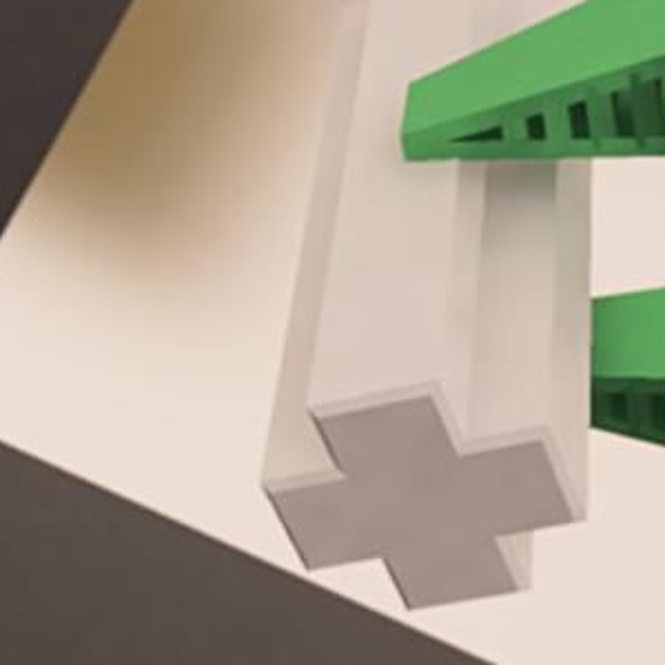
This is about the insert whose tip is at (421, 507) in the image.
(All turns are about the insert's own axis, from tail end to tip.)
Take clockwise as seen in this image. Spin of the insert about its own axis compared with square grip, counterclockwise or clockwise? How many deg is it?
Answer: counterclockwise, 10 degrees
